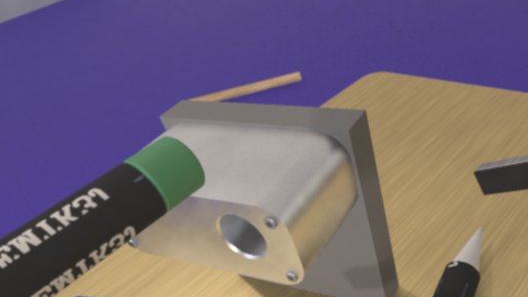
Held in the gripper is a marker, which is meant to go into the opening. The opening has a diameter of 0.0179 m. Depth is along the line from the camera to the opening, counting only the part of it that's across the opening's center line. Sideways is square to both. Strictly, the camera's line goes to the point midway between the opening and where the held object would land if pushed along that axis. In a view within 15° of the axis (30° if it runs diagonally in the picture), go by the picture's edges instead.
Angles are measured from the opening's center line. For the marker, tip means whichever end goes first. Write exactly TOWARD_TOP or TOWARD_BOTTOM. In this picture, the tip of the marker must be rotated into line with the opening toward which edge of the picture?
TOWARD_TOP

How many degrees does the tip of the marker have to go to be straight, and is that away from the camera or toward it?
9°, away from the camera

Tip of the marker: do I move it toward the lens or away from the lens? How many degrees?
Away from the lens, 9°

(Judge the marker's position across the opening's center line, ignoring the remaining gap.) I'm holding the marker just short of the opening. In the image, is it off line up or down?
up
